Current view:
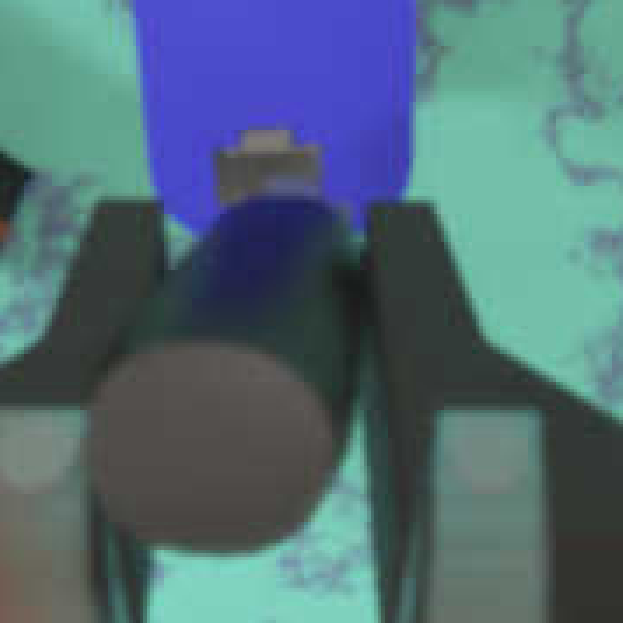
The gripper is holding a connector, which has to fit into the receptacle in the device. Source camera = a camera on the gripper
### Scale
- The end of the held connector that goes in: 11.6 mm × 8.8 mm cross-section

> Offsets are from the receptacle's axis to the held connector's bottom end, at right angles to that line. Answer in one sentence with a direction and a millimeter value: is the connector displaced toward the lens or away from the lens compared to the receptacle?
It is displaced 2 mm toward the lens.
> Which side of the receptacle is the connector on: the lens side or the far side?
the lens side
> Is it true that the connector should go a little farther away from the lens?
Yes
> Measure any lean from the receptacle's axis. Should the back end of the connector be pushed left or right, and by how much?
Right, 5°
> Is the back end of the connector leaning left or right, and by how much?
Left, 5°
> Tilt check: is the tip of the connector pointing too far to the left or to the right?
right
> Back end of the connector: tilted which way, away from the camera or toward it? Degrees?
Toward the camera, 18°
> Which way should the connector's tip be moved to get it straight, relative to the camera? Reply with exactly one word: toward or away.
toward
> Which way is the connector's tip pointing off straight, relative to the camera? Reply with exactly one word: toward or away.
away
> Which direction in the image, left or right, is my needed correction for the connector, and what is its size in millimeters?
Left, 3 mm
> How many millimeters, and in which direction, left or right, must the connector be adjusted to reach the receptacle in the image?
3 mm, left
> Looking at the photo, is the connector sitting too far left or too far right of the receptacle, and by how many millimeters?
Too far right, 3 mm
